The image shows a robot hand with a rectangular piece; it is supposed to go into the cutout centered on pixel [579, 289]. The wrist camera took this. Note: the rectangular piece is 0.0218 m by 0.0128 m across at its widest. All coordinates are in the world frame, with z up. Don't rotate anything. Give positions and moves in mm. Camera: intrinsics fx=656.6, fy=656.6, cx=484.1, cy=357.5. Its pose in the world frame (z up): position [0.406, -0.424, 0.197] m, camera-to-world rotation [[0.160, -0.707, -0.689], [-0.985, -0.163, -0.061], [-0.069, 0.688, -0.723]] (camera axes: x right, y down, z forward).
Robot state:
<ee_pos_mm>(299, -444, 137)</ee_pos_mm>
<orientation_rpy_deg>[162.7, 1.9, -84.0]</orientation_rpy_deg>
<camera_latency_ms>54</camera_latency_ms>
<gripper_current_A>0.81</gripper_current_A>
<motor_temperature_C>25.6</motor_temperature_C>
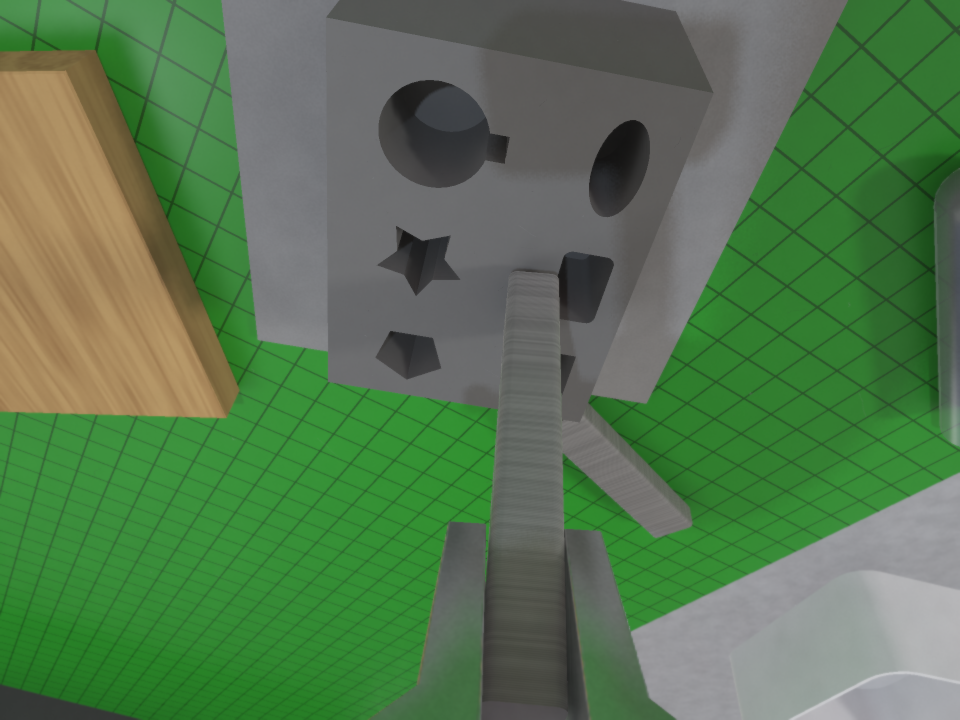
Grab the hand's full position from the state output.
(299, -444, 137)
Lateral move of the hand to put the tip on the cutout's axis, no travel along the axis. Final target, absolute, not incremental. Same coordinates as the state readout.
(304, -456, 137)
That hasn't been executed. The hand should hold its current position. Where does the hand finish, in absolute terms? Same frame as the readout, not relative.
(299, -444, 137)
